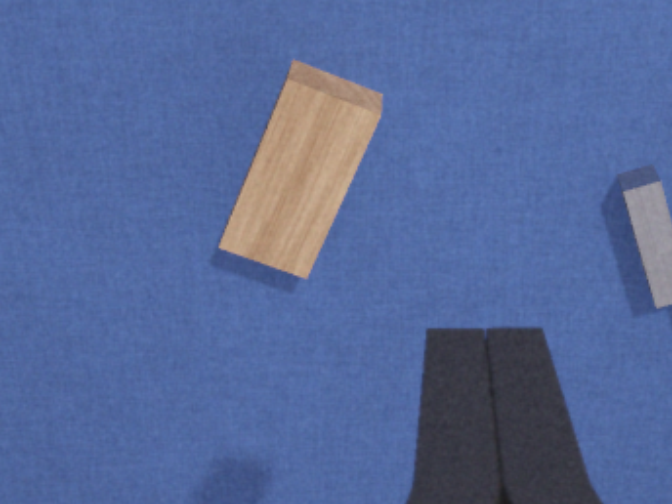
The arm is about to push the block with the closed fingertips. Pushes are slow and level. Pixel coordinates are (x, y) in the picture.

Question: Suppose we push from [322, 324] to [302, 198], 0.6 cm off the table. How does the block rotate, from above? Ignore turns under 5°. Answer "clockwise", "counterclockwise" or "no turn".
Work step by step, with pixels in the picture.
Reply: In the picture, it goes mostly up.
The center of mass is at [300, 171].
The push's line passes through the center of mass.
Pushing up, through the center of mass, slides it with almost no turn.
Answer: no turn
